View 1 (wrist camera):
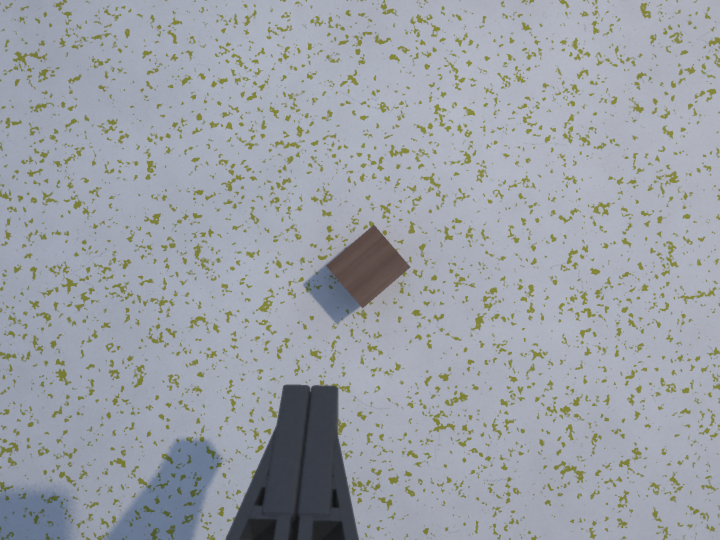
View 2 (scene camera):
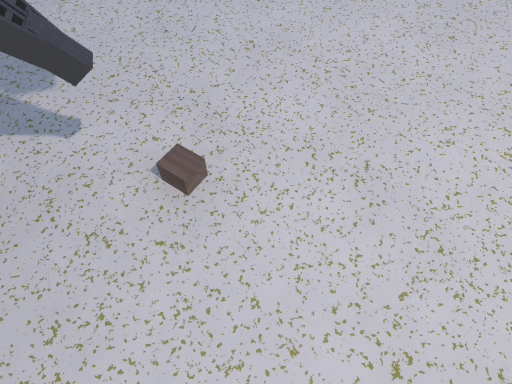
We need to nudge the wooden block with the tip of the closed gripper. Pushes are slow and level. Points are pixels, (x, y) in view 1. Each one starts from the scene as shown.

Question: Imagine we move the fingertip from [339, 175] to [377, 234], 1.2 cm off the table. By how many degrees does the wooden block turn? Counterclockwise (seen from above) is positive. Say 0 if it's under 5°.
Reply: -45

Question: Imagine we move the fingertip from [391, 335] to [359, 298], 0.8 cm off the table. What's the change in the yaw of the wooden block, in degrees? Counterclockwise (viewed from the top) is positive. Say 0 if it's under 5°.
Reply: -28

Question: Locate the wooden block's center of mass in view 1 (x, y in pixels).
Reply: [367, 266]

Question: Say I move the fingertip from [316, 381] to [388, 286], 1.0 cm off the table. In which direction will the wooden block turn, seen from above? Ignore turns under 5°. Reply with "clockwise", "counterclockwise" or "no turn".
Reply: counterclockwise

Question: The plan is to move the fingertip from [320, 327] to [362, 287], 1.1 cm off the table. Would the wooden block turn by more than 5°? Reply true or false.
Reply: true
